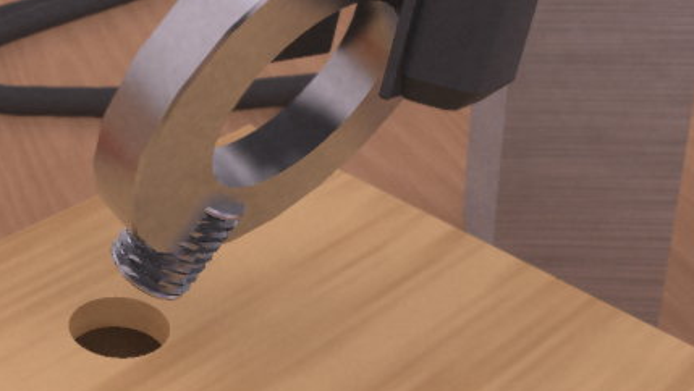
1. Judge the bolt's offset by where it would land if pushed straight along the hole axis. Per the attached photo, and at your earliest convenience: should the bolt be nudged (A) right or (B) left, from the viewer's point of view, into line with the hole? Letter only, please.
B
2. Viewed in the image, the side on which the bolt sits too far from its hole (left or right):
Right
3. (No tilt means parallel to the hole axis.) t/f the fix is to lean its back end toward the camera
true
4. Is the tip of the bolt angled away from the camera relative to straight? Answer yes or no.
no
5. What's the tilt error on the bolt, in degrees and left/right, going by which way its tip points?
27.5° left
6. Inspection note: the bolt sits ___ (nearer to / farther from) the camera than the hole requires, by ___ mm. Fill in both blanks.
Farther from, 2.1 mm
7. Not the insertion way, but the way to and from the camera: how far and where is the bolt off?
2.1 mm too far from the camera
